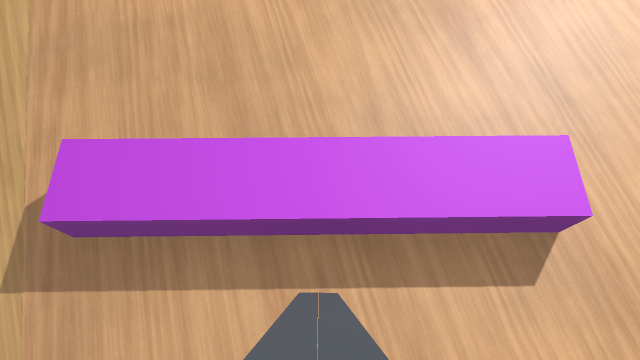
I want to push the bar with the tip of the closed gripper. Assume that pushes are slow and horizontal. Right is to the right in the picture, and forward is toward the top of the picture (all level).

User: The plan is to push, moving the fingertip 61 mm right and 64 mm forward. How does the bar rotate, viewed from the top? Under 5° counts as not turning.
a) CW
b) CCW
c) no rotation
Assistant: b

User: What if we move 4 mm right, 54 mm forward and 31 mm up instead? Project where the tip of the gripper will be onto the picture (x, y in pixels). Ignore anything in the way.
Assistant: [330, 139]

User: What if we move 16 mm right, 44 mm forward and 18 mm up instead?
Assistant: [361, 179]

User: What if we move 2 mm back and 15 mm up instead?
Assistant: [318, 306]

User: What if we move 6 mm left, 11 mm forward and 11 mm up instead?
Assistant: [303, 270]

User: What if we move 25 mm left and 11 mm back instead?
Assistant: [248, 336]
